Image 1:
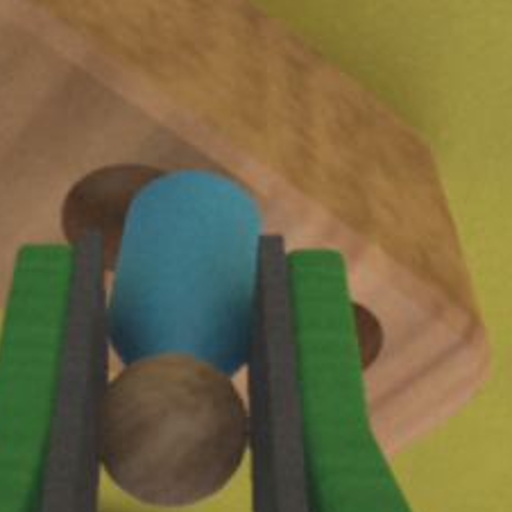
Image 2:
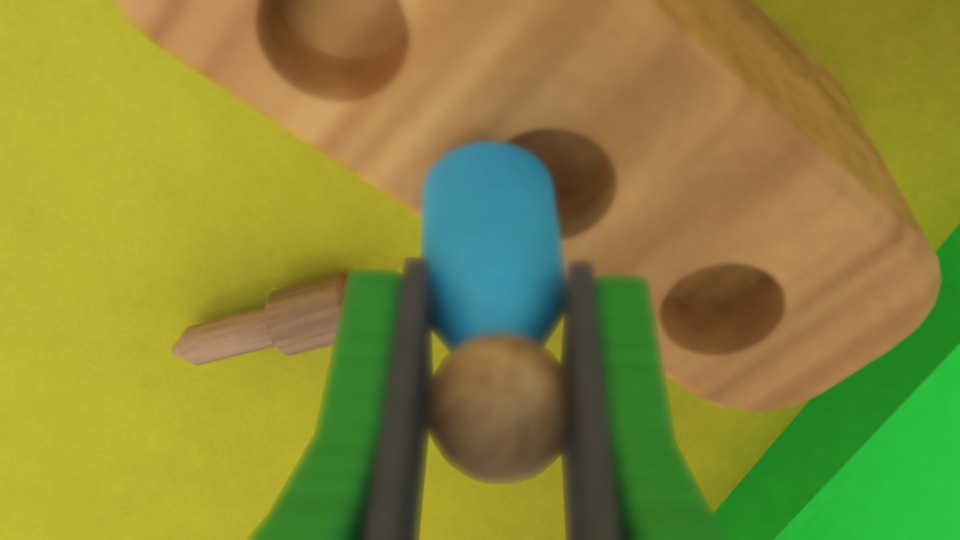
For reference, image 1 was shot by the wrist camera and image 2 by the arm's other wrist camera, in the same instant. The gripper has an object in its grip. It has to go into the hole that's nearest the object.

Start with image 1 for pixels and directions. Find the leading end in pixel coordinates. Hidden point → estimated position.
(194, 225)
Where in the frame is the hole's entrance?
(131, 221)
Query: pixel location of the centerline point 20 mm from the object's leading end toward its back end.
(177, 378)
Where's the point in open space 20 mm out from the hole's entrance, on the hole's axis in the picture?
(118, 385)
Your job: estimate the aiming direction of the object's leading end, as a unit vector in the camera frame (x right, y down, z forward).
[0.09, -0.58, 0.81]
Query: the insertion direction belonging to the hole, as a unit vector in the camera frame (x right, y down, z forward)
[0.03, -0.63, 0.77]
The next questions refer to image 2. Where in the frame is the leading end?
(487, 192)
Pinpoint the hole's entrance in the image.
(548, 187)
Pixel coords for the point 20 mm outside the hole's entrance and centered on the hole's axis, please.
(555, 334)
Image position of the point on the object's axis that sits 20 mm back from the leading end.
(497, 353)
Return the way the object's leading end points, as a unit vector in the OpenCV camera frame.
[-0.04, -0.69, 0.73]
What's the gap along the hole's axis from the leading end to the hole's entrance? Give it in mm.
0.7 mm
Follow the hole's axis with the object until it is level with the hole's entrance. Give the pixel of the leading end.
(487, 188)
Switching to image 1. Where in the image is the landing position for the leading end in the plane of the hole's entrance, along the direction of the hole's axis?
(194, 221)
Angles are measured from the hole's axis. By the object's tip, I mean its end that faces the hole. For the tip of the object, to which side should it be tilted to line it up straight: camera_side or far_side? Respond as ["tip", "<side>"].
["tip", "camera_side"]
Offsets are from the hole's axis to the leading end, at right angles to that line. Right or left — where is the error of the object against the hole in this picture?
Right
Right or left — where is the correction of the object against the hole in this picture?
Left
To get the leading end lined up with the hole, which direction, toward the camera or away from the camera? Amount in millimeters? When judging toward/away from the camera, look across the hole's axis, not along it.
Away, 0.4 mm
